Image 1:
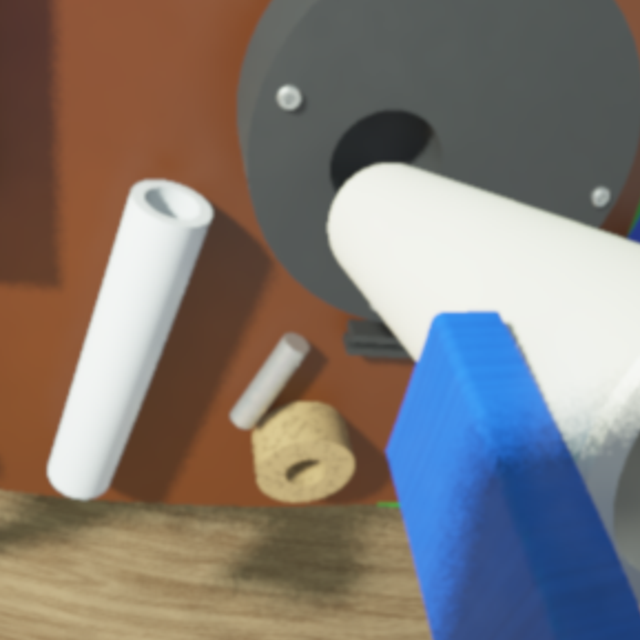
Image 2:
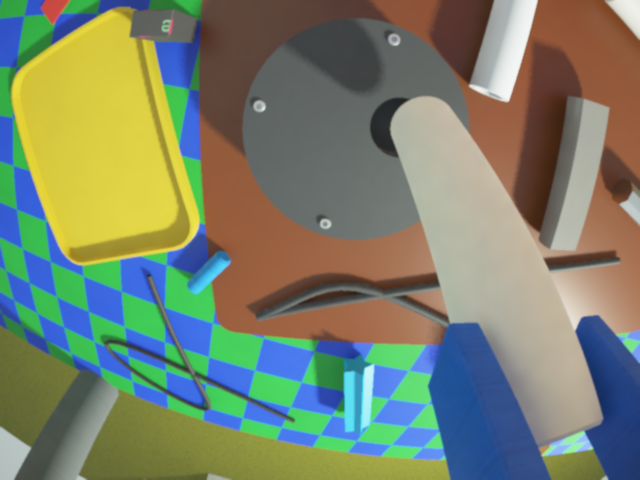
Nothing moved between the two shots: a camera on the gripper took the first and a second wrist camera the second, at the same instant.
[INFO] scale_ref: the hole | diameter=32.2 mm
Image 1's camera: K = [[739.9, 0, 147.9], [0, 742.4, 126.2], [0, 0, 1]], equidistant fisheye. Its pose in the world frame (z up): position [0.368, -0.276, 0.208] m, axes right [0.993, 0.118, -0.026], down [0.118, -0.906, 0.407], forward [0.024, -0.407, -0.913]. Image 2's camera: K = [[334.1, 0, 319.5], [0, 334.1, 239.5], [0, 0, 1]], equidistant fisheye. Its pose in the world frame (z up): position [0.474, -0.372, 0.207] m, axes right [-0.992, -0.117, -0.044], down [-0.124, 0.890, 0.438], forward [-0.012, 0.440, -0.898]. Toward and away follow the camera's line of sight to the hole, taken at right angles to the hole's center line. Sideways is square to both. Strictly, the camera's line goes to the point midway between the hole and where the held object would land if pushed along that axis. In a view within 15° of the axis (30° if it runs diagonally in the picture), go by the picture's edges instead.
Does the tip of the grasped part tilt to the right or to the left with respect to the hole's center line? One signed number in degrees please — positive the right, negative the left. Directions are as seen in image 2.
-4
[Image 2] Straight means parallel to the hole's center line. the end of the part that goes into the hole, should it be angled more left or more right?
right
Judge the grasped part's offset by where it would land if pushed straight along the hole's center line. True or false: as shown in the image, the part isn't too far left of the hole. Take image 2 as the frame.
True
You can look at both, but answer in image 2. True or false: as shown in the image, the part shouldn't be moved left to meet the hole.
False
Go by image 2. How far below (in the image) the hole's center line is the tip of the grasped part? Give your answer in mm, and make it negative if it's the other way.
-4
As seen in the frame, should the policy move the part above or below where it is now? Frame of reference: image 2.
Below
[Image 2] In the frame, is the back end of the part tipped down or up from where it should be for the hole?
down
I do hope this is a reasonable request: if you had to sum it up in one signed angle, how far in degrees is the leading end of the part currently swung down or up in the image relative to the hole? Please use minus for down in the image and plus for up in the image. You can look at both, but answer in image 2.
+22°
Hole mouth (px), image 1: (386, 164)
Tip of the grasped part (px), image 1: (389, 225)
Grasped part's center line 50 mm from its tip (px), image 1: (453, 270)
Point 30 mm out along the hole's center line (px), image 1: (418, 221)
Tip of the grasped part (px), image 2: (423, 126)
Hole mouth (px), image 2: (400, 127)
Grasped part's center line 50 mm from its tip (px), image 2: (460, 200)
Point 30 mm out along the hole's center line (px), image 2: (413, 136)
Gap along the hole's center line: 25 mm
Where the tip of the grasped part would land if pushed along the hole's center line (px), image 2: (411, 120)
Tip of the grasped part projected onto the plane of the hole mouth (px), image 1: (365, 177)
